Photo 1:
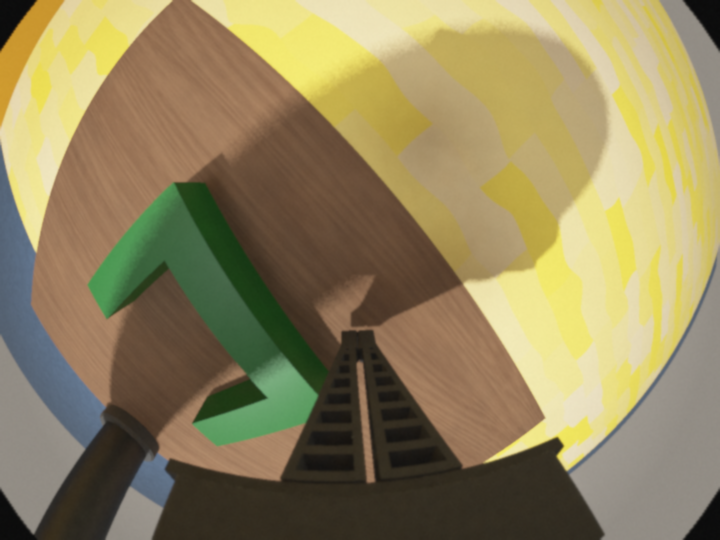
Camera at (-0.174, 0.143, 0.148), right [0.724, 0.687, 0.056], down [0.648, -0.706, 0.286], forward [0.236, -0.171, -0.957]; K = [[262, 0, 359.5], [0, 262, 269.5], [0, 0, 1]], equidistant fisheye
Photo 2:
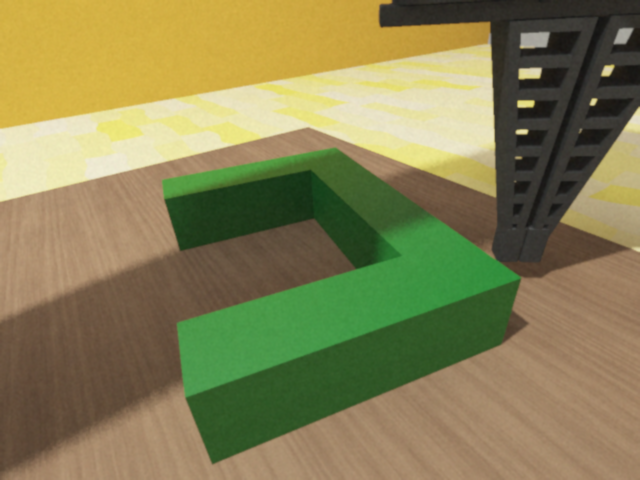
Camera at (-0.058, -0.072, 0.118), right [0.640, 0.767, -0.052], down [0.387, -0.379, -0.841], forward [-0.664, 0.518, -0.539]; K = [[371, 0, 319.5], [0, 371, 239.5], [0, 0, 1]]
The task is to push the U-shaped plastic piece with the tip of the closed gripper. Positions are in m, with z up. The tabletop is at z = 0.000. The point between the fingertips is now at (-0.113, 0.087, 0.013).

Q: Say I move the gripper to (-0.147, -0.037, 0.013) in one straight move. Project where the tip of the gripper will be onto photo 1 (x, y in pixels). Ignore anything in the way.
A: (218, 403)

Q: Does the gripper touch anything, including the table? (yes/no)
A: yes
